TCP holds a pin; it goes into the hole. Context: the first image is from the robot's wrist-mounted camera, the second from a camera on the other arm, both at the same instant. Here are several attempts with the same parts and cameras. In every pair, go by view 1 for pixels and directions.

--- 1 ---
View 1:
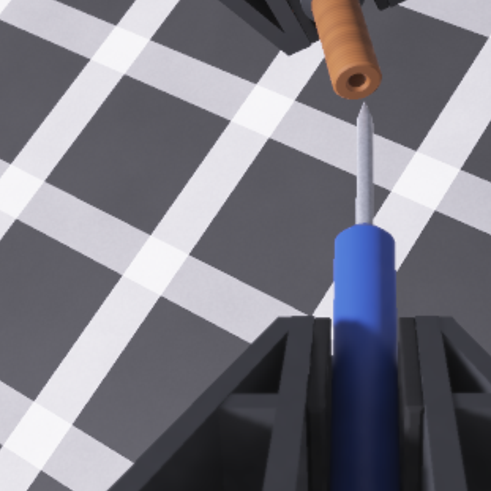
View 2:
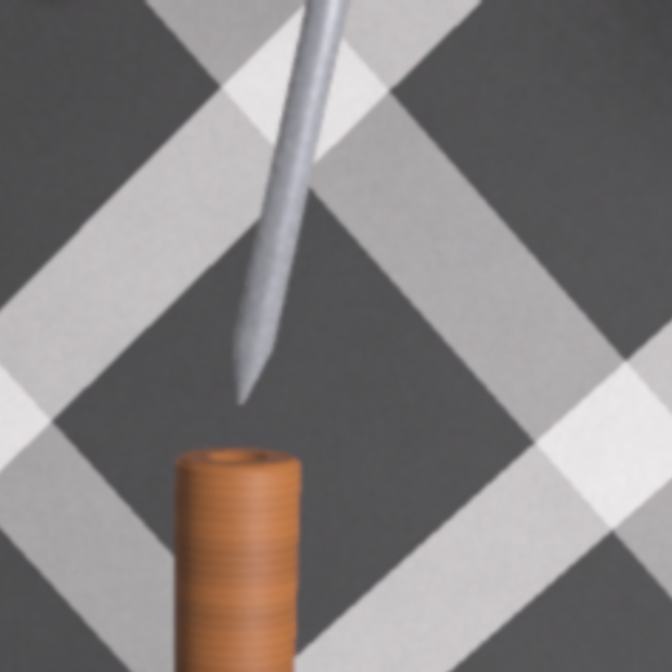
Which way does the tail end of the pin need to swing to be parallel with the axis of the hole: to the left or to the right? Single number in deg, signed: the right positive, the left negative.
12

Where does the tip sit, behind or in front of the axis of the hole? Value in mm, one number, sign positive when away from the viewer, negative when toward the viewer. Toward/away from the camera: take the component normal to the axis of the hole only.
1.4

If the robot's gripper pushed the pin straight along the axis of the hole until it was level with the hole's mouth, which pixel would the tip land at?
(360, 88)

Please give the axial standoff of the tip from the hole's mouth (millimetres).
3.0 mm

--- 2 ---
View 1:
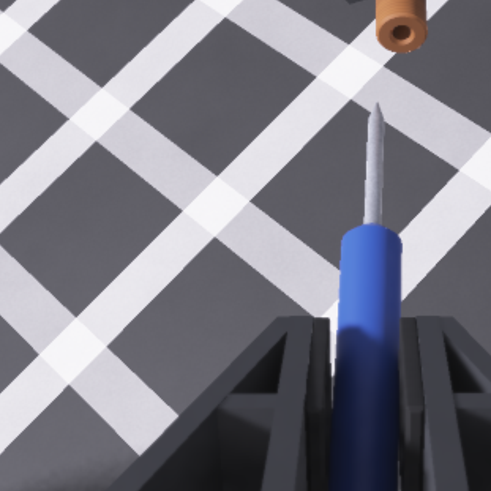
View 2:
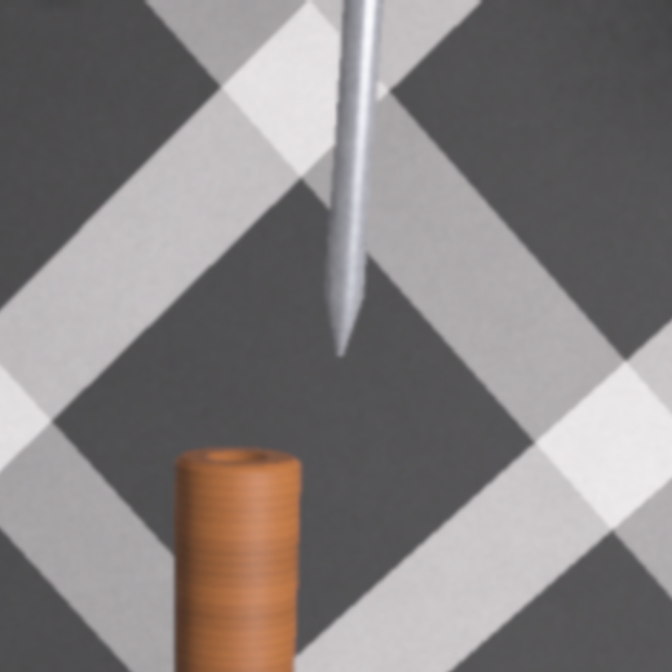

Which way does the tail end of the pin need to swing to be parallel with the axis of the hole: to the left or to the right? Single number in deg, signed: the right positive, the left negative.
2

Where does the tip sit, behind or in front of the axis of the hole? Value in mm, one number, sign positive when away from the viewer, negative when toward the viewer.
8.2

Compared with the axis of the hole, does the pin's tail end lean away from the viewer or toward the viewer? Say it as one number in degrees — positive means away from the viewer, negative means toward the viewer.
0

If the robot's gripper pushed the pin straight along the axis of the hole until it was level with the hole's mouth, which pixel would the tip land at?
(376, 76)

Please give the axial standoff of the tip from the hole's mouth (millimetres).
5.6 mm

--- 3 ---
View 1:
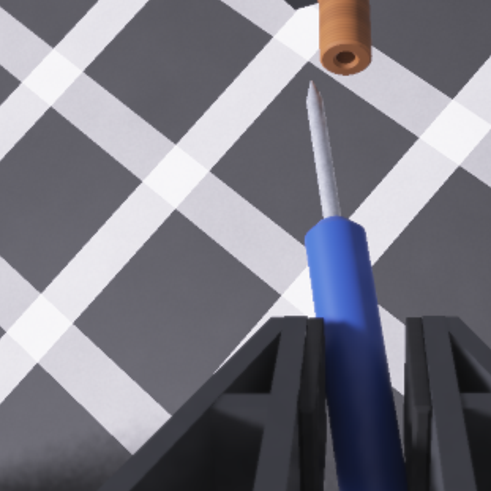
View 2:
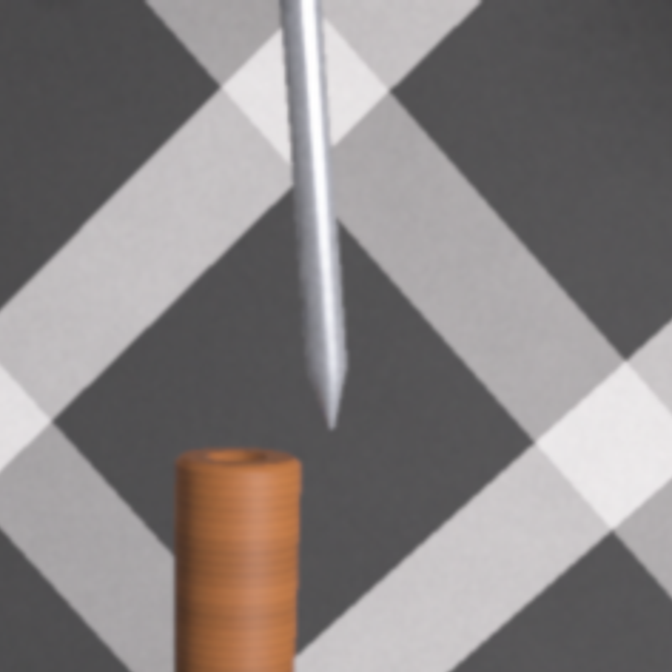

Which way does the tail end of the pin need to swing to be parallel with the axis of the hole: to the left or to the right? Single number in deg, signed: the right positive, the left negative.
-6

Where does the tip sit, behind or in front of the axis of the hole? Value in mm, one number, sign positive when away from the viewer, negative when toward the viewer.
2.5

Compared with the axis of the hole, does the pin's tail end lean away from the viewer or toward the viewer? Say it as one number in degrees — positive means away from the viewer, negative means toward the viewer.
0

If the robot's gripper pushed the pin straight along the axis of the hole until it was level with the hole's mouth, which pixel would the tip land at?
(311, 71)

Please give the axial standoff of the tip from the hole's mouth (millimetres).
1.8 mm

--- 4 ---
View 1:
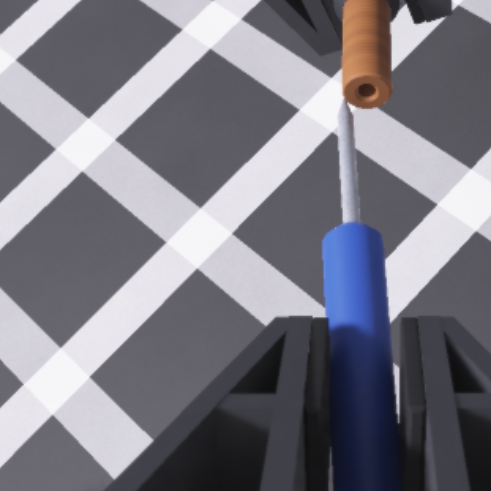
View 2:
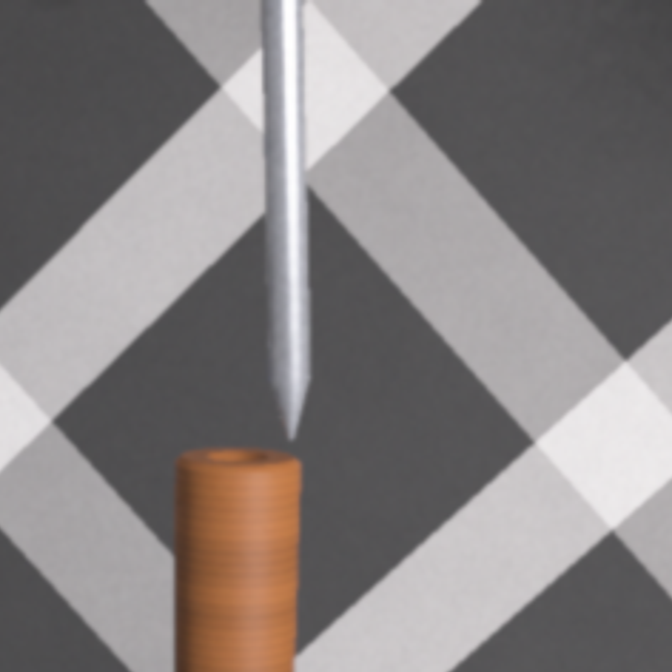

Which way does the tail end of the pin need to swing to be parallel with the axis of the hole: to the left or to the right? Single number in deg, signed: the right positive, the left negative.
-3

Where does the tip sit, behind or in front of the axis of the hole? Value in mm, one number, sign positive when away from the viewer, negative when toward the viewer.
0.0

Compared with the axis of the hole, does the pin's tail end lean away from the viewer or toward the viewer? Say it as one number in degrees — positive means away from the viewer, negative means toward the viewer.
1

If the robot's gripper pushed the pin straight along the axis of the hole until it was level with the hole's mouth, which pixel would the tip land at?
(344, 92)

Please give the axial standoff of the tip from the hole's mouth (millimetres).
1.3 mm
